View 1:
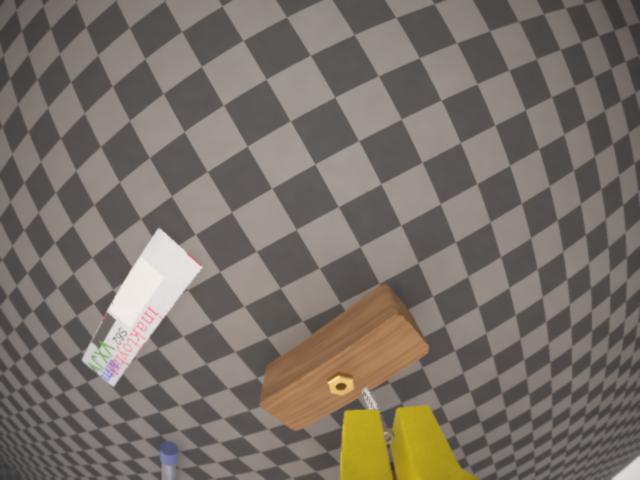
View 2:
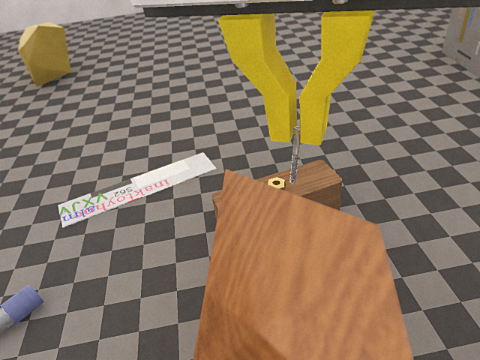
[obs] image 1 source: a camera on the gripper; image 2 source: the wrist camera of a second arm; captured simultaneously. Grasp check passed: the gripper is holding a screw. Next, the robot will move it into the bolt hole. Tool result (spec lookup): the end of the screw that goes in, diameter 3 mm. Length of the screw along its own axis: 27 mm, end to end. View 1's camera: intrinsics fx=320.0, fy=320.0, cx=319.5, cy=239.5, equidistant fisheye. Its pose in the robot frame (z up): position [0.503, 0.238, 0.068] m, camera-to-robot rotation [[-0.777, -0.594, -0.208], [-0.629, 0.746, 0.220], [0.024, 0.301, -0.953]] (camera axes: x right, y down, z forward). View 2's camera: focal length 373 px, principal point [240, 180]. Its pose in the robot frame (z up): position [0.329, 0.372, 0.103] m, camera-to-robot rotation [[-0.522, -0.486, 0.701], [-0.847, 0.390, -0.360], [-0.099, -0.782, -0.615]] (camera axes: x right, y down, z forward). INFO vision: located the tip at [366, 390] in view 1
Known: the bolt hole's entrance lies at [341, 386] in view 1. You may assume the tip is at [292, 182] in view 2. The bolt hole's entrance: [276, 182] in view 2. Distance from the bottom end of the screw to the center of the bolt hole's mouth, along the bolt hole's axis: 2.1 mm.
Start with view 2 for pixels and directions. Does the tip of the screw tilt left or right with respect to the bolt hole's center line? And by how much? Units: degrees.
left, 6°
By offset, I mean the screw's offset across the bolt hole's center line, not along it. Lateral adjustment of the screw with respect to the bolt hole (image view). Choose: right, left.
Left
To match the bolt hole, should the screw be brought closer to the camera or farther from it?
Farther
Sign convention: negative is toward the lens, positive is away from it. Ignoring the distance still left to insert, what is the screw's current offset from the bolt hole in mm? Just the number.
-3
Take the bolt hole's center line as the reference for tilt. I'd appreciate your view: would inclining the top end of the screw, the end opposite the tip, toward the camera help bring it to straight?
Yes
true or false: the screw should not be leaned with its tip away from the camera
false
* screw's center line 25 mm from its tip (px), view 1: [384, 434]
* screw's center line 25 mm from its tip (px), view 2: [297, 132]
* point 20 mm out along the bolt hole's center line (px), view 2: [274, 148]
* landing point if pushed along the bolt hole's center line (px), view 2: [292, 185]
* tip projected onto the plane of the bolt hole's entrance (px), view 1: [365, 386]
